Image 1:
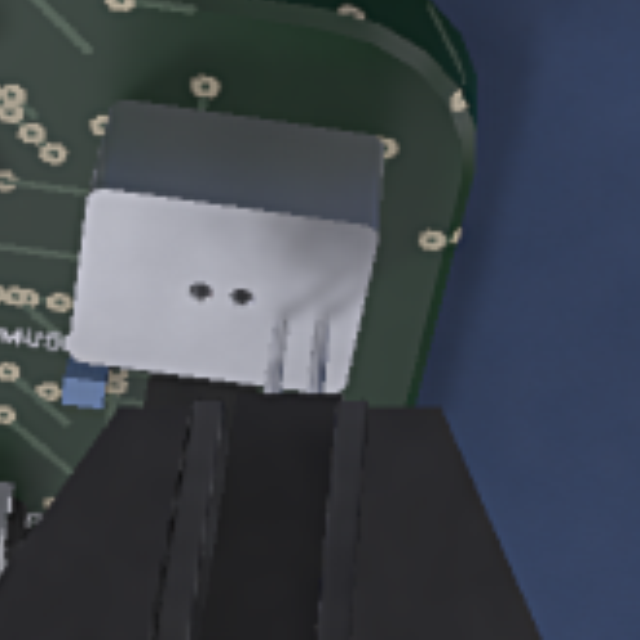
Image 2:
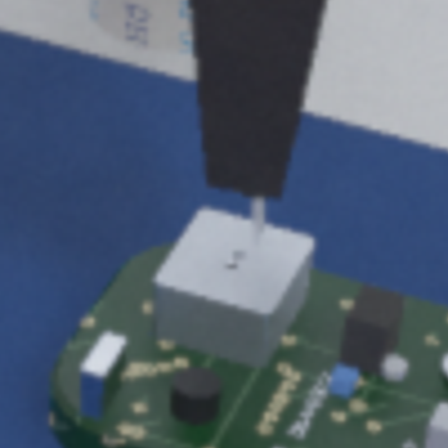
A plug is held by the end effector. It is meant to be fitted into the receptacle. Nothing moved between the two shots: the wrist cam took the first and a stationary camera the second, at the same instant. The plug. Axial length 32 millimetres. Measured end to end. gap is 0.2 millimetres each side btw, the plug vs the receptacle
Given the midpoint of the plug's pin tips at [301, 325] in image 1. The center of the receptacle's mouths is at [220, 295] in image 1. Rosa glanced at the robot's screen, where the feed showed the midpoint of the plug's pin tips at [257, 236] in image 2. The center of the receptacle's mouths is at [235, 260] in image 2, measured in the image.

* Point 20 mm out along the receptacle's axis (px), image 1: [175, 577]
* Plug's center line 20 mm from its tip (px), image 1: [269, 596]
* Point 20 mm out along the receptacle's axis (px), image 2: [250, 114]
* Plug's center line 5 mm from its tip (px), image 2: [259, 200]
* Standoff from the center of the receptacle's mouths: 0.6 mm
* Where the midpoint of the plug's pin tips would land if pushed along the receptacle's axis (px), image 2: [257, 240]
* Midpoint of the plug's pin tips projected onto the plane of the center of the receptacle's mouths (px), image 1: [302, 318]

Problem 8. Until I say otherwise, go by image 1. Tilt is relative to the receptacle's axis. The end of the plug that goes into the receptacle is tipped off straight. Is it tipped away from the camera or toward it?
away

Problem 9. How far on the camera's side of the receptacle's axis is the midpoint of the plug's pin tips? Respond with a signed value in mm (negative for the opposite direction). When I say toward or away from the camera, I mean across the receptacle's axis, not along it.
-1.2

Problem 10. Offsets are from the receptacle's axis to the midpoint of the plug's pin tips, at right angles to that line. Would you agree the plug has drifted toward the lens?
No

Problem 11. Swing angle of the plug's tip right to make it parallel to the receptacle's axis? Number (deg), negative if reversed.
0
